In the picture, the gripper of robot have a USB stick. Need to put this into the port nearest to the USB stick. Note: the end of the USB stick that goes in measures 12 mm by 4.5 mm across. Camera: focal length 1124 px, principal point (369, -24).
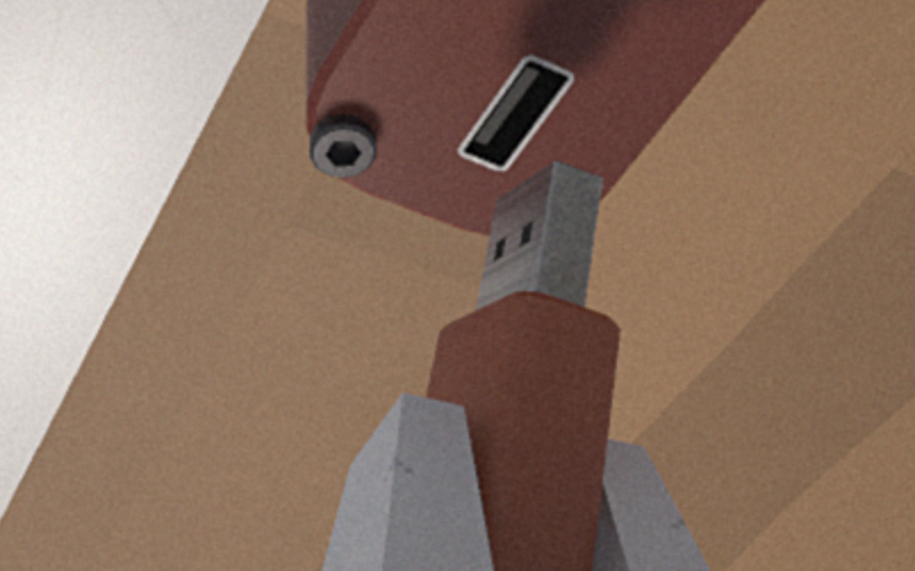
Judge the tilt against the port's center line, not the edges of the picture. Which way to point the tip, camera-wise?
Away from the camera.
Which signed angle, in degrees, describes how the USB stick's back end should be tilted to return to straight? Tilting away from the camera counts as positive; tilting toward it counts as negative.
-23.3°
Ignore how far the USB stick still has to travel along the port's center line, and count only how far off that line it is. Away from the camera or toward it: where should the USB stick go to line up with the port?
Away from it
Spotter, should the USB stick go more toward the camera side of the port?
No
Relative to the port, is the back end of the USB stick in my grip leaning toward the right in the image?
No
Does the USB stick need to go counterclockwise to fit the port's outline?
No
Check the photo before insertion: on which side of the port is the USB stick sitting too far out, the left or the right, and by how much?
The right, 1 mm
